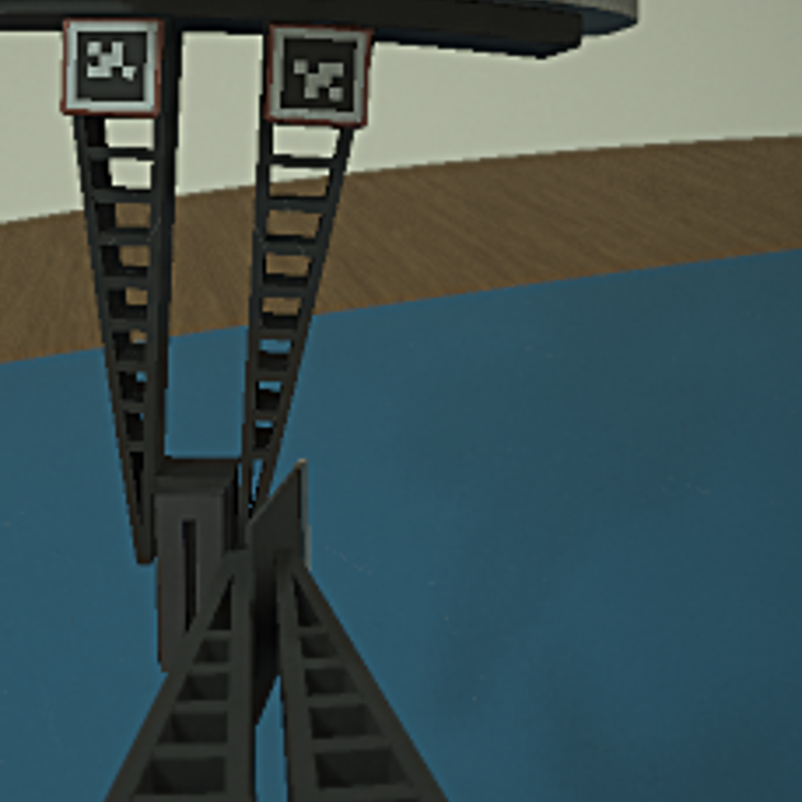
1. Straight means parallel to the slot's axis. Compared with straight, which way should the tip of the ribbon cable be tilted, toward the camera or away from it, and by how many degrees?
Toward the camera, 5°
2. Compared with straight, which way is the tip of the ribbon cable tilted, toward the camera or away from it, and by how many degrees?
Away from the camera, 5°
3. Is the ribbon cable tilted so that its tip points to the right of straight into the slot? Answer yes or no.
yes
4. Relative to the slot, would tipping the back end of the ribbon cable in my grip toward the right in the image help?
Yes
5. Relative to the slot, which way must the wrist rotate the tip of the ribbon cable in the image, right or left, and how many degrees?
Left, 8 degrees
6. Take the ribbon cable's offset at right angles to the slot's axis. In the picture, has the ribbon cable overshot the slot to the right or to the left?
It has overshot to the right.
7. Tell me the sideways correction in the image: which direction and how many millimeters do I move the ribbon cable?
Left, 18.4 mm
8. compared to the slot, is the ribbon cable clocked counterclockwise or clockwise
counterclockwise
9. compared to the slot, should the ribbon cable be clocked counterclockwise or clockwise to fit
clockwise
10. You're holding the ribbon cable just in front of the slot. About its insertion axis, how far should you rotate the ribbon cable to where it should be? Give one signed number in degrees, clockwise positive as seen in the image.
+3°
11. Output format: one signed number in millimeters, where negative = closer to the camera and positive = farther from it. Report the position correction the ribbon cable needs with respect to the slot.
16.3
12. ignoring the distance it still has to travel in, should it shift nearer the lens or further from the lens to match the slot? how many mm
further from the lens, 16.3 mm
